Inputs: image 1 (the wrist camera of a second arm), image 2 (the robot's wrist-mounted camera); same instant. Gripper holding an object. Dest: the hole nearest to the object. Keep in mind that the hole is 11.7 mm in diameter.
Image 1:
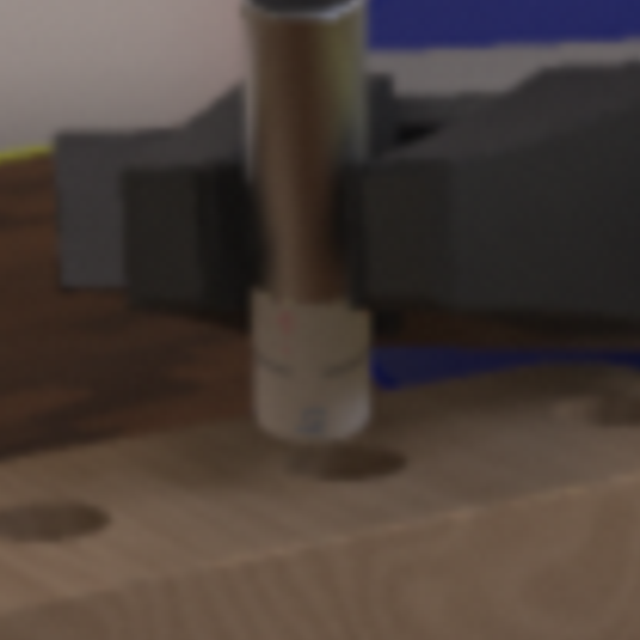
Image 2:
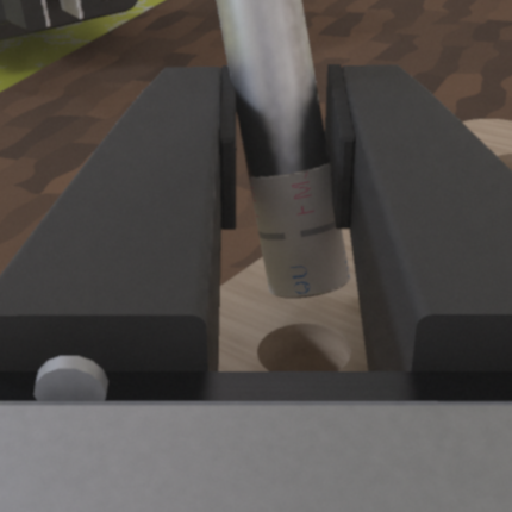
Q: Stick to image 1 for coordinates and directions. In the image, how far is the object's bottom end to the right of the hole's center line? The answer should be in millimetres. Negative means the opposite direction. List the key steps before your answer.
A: Lower end at (313, 413), hole at (345, 463)
Gap along the axis ≈ 6.2 mm
Pushed straight in, it lands at (315, 476)
Its miss has a component of 30.8 px to the left
Scale that way ≈ 10.68 px/mm
Offset = 30.8 / 10.68 = 2.9 mm
Final answer: -2.9
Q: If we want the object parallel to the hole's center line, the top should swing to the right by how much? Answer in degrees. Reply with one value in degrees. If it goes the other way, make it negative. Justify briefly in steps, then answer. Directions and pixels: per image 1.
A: Lower end at (313, 413)
30 mm back along its center line: (306, 132)
If it were straight, that would be at (303, 96)
The difference has a component of 2.8 px to the right
At about 11.34 px/mm, that's 2.8 / 11.34 = 0.2 mm
Its top leans asin(0.2 / 30) = 0° that way
Final answer: 0
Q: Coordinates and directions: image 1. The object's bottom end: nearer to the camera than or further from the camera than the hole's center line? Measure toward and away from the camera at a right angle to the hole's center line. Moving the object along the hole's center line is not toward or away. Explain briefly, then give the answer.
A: Image 1: lower end at (313, 413), hole at (345, 463)
Image 2: lower end at (310, 286), hole at (303, 350)
Let g be the gap along the axis, d the offset away from image 1's camera, and s the offset to the right in image 1
s ≈ -2.9 mm
In image 1 it looks 4.7 mm out along the axis: 0.96 g + 0.29 d = 4.7
In image 2 it looks 7.9 mm out along the axis: 0.81 g - 0.55 d - 0.22 s = 7.9
Solving: g = 6.1 mm, d = -4.1 mm
Final answer: nearer
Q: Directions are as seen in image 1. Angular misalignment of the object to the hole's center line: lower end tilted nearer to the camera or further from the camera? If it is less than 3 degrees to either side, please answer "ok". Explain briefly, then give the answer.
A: If it were straight, the object would be seen about 74° from end-on
It's seen about 55° from end-on
Its top leans 74 - 55 = 19° nearer to the camera, so its lower end points further from the camera
Final answer: further
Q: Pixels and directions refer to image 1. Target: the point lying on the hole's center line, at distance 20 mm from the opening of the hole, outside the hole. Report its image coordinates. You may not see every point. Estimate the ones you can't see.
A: (339, 259)
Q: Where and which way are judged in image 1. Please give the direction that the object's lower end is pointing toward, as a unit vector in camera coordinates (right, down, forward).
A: [0.07, 0.85, 0.53]
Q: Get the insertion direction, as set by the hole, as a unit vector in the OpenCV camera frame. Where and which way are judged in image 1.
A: [0.05, 0.97, 0.22]
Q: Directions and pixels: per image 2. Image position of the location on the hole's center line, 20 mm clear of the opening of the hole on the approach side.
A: (297, 208)
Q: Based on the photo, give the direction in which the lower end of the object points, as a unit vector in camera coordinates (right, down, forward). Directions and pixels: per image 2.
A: [0.18, 0.98, 0.06]
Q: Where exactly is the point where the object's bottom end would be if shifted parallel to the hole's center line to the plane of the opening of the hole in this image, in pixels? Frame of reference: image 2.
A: (311, 327)
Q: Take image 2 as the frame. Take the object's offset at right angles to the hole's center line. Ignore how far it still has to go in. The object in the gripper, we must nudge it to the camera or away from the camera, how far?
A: To the camera, 4.9 mm.
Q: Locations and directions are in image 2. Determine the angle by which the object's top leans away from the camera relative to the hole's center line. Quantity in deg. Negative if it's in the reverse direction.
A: +18
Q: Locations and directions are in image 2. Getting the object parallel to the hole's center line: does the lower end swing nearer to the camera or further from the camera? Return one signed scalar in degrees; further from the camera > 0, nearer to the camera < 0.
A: +18
